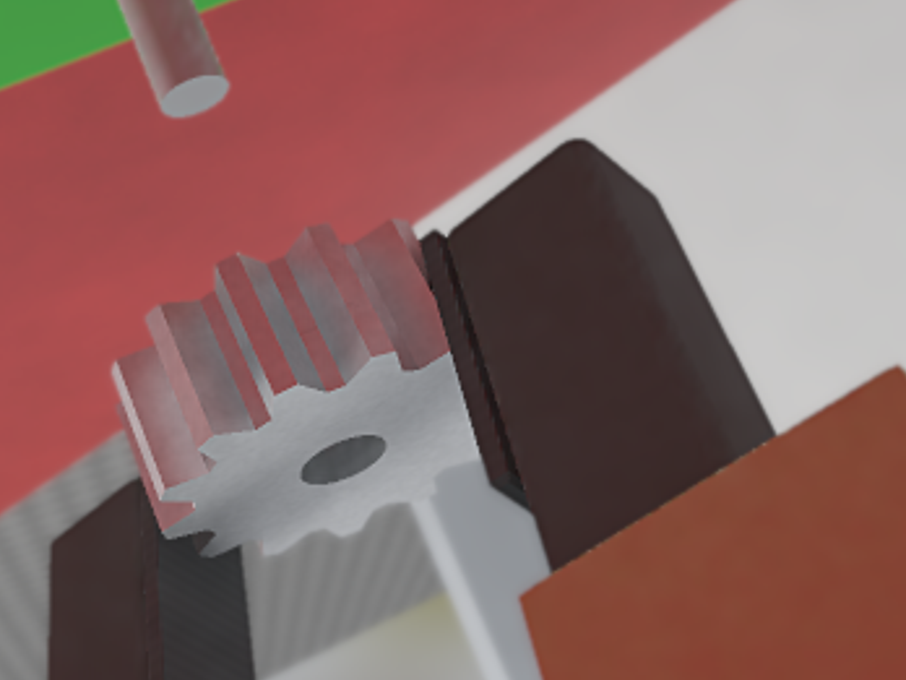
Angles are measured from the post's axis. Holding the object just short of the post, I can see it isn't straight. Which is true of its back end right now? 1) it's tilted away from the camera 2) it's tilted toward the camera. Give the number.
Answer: 2

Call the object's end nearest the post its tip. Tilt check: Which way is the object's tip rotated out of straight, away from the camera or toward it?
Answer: The tip is rotated 9° away from the camera.

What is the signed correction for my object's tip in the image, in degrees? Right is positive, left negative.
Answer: 2°

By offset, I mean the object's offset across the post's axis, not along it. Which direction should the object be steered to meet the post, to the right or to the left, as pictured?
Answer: It should be steered to the right.
